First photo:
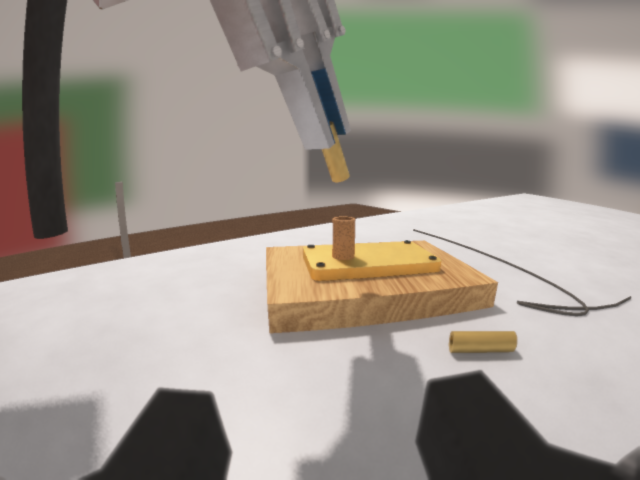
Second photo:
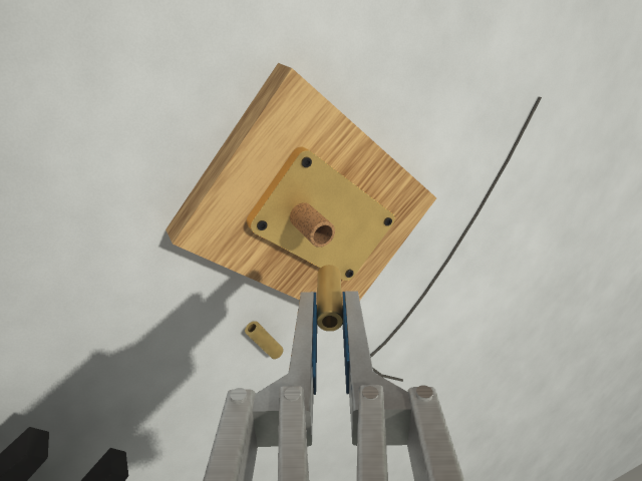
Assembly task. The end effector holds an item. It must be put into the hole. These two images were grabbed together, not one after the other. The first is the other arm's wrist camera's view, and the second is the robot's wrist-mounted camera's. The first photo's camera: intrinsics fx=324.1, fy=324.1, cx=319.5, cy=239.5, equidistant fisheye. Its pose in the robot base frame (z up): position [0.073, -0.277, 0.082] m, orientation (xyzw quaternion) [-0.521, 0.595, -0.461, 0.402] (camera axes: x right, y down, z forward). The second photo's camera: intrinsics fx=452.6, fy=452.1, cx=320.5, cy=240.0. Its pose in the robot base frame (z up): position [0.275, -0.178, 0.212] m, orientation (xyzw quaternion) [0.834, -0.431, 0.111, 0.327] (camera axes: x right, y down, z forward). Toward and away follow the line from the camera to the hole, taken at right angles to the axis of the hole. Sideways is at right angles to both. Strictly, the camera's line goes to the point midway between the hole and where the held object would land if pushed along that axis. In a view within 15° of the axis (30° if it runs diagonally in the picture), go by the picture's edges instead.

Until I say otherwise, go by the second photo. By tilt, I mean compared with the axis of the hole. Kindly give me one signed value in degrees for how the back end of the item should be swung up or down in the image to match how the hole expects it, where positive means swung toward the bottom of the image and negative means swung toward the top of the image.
-21.8°

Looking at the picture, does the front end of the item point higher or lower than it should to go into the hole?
higher

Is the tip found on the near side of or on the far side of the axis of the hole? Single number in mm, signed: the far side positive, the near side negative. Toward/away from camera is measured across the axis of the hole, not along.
-2.7

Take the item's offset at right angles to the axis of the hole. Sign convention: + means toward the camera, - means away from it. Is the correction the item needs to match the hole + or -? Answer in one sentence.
The correction is -.

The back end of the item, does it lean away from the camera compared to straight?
No

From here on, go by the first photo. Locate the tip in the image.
(340, 177)

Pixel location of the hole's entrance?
(344, 218)

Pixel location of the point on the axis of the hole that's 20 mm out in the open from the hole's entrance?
(344, 184)

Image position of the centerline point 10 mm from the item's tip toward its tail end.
(335, 161)

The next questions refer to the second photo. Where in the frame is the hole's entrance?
(323, 234)

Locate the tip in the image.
(329, 274)

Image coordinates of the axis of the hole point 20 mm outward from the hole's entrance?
(344, 254)

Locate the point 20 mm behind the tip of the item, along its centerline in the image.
(329, 303)

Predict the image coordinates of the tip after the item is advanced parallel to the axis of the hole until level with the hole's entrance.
(303, 248)

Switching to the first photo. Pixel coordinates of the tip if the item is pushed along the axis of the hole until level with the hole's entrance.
(340, 222)
